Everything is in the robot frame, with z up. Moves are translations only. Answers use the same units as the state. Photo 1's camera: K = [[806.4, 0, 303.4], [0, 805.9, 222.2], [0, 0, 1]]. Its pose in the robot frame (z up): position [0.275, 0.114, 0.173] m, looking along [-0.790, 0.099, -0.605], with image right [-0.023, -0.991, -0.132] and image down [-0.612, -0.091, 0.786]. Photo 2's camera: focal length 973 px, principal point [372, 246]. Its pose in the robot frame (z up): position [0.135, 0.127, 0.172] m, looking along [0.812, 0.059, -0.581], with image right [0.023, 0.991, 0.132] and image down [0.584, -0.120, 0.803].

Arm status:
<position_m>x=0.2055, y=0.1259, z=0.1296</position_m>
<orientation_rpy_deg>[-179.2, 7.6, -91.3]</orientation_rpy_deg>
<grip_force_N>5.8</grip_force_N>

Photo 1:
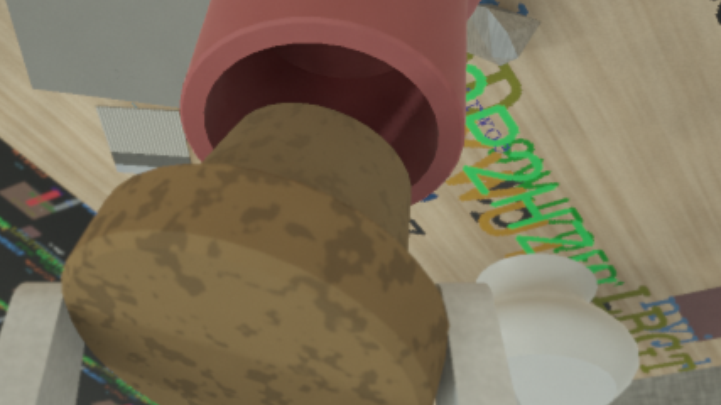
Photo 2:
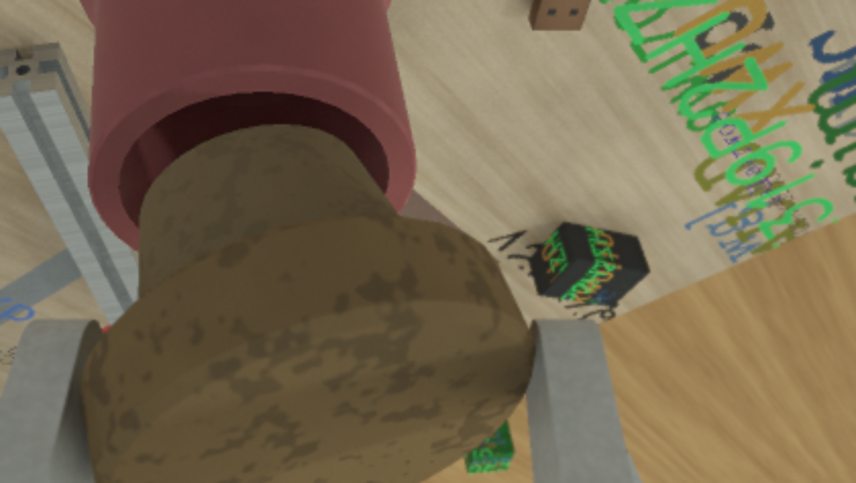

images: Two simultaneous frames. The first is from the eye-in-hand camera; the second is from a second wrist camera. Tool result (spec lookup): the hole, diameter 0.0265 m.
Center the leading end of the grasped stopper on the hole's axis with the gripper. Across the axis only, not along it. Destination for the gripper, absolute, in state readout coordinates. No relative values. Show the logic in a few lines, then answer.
Now at x=0.2055, y=0.1259, z=0.1296
Move by x=0.0024, y=0.0002, z=0.0000
x: 0.2055 + 0.0024 = 0.2079
y: 0.1259 + 0.0002 = 0.1261
z: 0.1296 + 0.0000 = 0.1296
Answer: x=0.2079, y=0.1261, z=0.1296

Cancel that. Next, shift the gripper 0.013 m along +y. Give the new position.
x=0.2055, y=0.1389, z=0.1296
